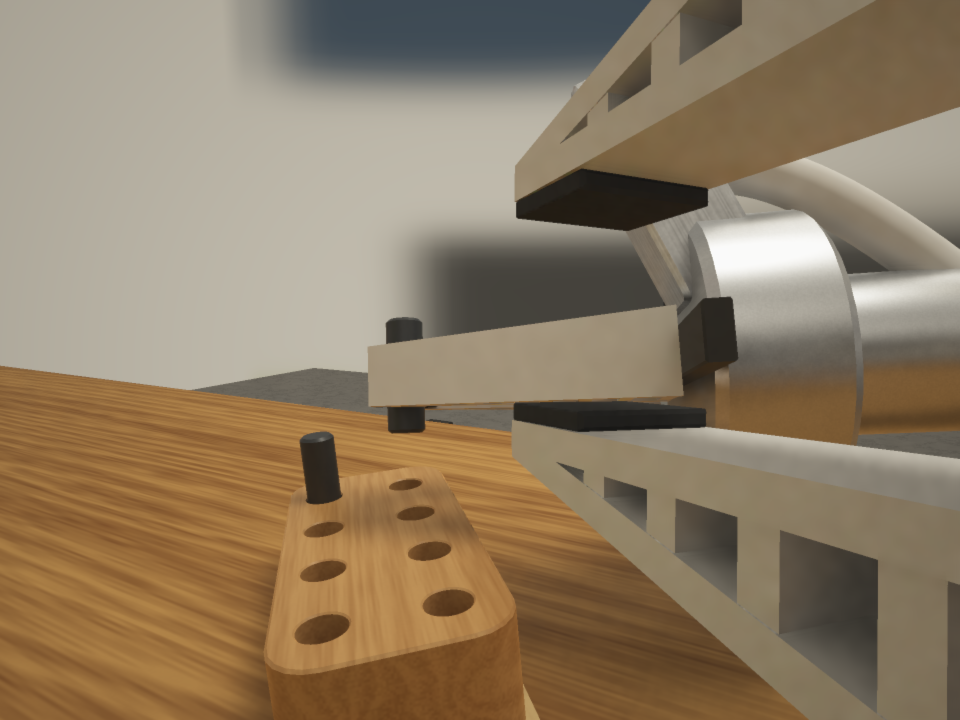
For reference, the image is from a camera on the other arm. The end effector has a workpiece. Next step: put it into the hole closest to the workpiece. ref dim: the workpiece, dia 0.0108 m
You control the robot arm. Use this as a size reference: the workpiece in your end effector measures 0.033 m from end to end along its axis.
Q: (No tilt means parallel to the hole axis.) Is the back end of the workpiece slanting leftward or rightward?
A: It slants rightward.

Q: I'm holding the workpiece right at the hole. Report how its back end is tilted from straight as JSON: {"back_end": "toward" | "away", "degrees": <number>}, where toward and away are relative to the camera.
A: {"back_end": "away", "degrees": 16}

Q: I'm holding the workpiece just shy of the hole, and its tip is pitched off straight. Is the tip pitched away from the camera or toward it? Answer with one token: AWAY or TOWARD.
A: TOWARD

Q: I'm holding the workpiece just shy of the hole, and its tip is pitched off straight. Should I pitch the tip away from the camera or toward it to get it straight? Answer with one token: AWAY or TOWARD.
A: AWAY
